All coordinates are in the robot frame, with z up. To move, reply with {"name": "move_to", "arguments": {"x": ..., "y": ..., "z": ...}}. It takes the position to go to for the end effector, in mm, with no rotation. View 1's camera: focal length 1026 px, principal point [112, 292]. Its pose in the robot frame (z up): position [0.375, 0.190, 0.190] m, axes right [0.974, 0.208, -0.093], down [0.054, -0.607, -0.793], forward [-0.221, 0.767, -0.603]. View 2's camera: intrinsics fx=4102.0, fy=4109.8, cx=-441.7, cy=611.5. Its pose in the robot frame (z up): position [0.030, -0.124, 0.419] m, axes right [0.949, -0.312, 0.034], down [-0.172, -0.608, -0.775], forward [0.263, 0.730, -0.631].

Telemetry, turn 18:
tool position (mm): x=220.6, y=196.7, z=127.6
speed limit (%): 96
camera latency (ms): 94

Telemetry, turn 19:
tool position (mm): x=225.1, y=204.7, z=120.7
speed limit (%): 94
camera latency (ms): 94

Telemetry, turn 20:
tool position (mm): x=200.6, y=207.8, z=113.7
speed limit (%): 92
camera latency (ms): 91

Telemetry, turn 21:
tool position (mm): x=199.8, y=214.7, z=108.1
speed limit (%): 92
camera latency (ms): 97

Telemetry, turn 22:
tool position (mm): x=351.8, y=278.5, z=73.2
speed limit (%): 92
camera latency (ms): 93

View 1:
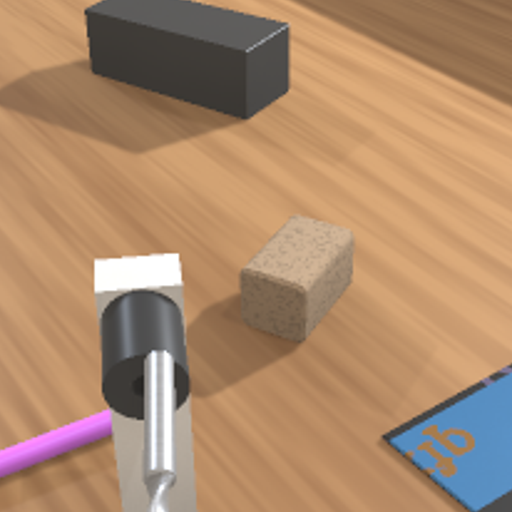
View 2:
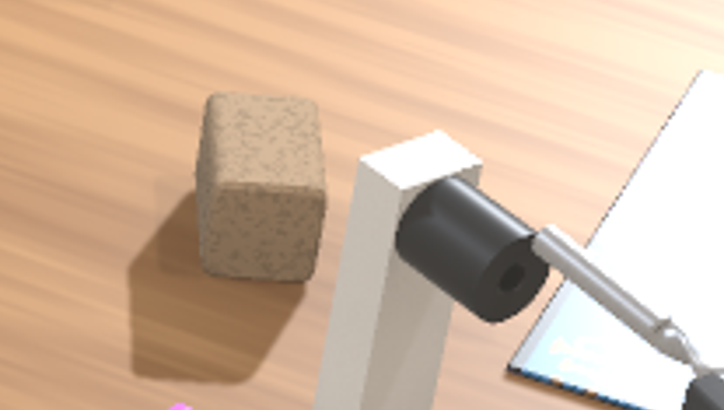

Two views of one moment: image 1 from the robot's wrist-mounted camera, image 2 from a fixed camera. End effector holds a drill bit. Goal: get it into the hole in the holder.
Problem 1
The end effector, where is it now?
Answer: x=351.8, y=278.5, z=73.2
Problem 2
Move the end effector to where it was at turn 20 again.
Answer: {"name": "move_to", "arguments": {"x": 200.6, "y": 207.8, "z": 113.7}}
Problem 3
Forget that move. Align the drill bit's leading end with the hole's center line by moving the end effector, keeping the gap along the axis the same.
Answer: {"name": "move_to", "arguments": {"x": 349.2, "y": 277.9, "z": 65.5}}
